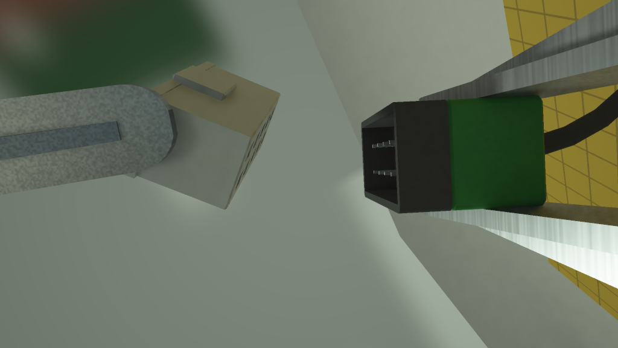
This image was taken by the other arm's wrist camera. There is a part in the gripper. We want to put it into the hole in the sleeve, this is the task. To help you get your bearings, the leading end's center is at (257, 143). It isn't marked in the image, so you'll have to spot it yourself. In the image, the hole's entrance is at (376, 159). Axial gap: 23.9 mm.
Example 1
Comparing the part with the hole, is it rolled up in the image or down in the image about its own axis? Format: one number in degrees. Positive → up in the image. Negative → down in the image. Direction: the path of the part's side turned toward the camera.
-23

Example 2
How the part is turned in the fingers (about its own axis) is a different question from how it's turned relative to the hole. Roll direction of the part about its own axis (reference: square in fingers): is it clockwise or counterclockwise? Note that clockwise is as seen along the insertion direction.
Clockwise

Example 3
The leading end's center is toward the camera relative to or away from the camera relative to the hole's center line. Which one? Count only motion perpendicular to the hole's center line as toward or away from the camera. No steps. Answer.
Away

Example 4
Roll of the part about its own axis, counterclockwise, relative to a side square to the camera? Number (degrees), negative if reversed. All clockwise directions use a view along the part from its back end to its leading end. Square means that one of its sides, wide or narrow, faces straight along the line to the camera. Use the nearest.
-22

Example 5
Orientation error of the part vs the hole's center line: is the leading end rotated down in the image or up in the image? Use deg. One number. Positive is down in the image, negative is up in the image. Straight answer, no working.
+25

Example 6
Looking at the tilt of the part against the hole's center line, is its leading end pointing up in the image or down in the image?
Down

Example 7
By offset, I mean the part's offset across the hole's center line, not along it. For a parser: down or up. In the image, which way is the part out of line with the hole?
up

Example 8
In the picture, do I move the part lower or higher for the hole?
Move it lower in the picture.

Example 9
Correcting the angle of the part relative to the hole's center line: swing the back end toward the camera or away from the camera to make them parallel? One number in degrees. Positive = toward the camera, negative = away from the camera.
-2

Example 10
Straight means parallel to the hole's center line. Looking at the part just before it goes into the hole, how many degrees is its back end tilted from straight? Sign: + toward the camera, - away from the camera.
+2°
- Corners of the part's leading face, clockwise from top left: (281, 93), (260, 147), (226, 210), (252, 138)
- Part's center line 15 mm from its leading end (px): (188, 115)
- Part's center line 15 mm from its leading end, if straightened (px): (183, 147)
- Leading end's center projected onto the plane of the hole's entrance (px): (373, 137)
